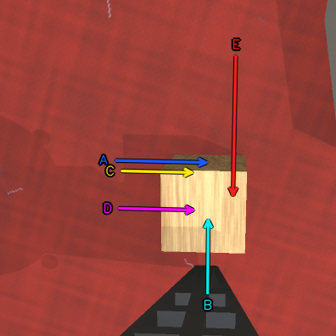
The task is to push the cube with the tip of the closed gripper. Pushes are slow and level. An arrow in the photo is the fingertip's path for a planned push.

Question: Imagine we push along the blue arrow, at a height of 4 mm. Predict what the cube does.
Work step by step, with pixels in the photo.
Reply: The push goes from [116, 160] to [205, 162].
In the photo, it goes mostly right.
The center of mass is at [207, 199]. Projected to the push's height, it's at [209, 191].
The push's line passes above the center of mass.
Pushing right, above the center of mass, turns it clockwise.
Answer: It slides, and turns clockwise by about 35° (seen from above).
